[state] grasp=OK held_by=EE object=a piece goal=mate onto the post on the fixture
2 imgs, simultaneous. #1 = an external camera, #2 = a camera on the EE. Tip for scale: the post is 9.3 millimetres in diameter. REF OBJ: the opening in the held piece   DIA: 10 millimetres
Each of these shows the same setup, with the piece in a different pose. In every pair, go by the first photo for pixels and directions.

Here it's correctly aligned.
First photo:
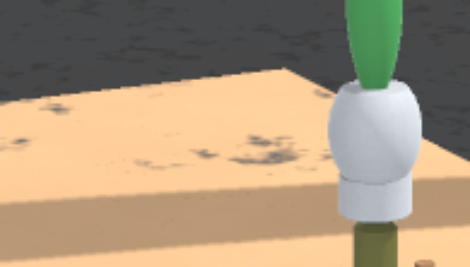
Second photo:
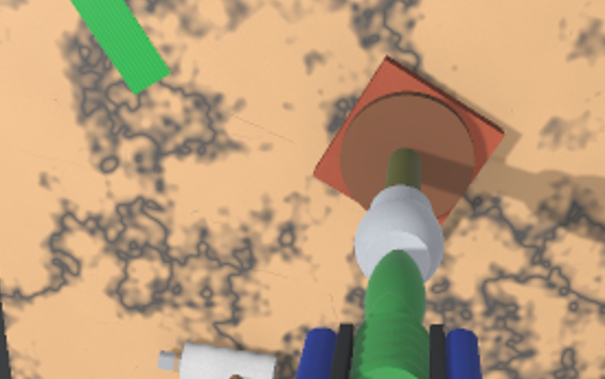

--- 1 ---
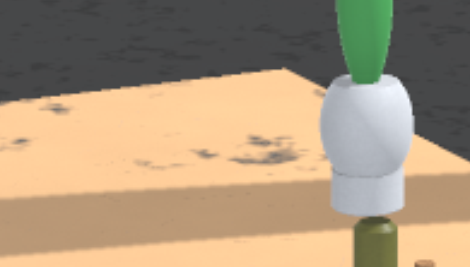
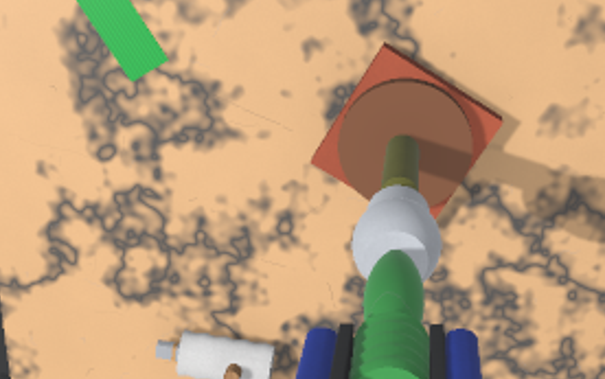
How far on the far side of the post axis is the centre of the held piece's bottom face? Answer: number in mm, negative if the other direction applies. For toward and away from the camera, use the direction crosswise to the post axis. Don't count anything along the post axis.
3.3
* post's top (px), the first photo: (375, 220)

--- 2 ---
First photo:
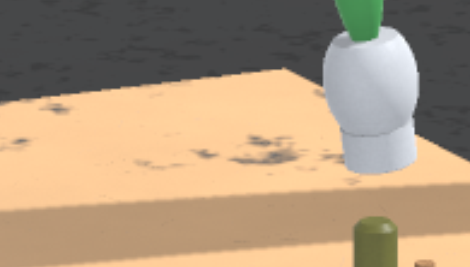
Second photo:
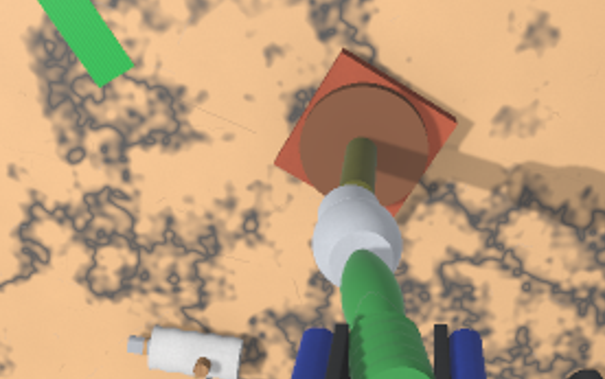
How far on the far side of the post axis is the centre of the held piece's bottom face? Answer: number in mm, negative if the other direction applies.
-0.6
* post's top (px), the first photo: (375, 220)

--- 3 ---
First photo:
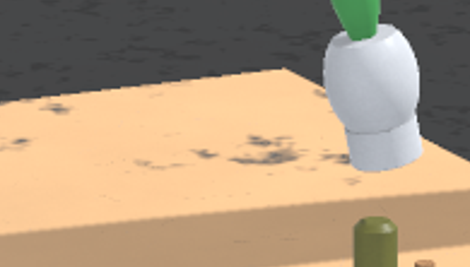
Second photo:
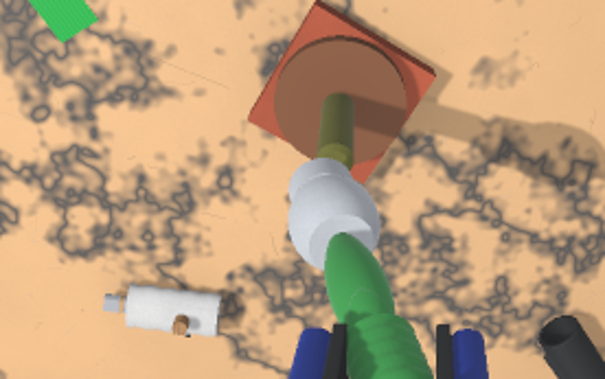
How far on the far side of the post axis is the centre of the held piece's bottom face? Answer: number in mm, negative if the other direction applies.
1.6
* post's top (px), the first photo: (375, 220)

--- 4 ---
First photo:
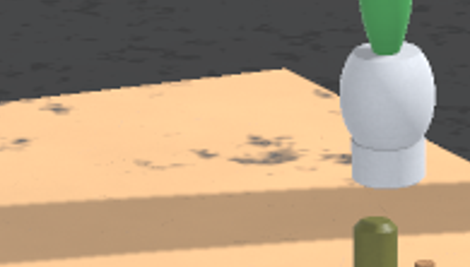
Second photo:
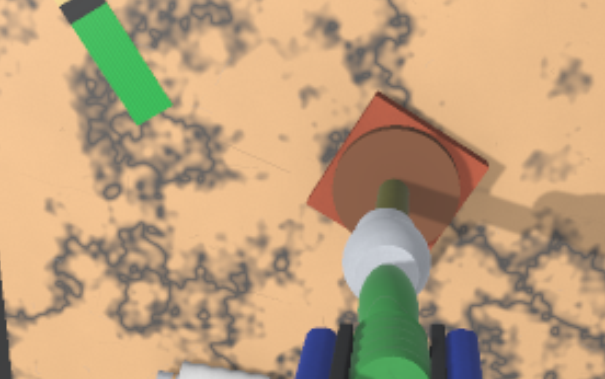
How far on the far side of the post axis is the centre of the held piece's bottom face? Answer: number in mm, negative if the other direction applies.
-4.3
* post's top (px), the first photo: (375, 220)
